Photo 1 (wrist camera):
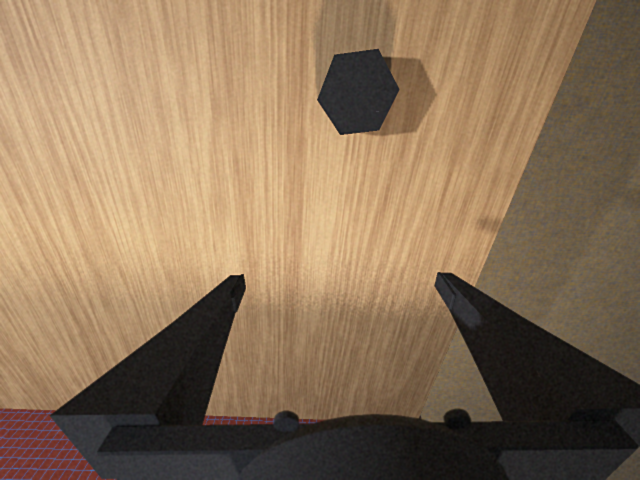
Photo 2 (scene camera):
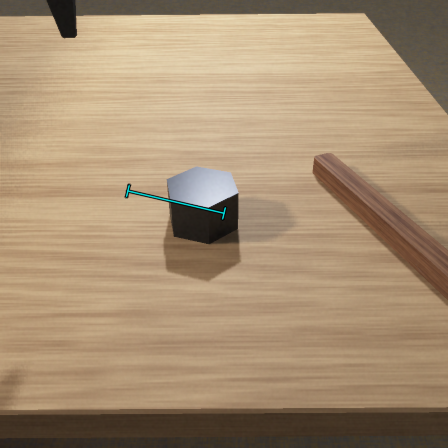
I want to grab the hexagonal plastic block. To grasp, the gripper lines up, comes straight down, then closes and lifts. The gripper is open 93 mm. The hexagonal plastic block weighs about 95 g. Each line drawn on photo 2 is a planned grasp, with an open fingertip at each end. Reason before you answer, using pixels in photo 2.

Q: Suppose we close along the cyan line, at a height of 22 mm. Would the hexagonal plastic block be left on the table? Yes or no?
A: Open fingertips: (127, 190) and (224, 213)
Way in: a finger hits the hexagonal plastic block at (222, 200).
Answer: Yes
